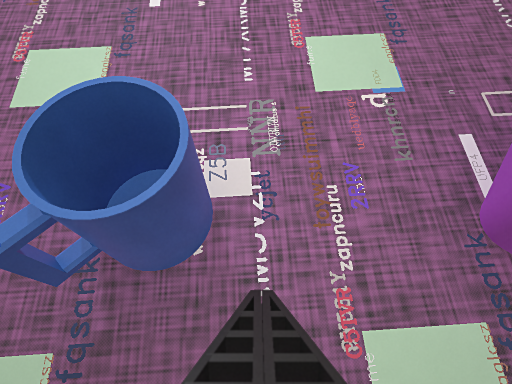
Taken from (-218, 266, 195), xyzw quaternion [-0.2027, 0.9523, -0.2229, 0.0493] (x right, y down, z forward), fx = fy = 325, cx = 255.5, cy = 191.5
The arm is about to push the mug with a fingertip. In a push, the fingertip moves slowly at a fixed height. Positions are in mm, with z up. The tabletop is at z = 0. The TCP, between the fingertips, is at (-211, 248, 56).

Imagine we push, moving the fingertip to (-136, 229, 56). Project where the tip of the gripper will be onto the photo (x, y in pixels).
(132, 195)

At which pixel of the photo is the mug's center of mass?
(129, 197)

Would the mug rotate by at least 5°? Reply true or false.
false
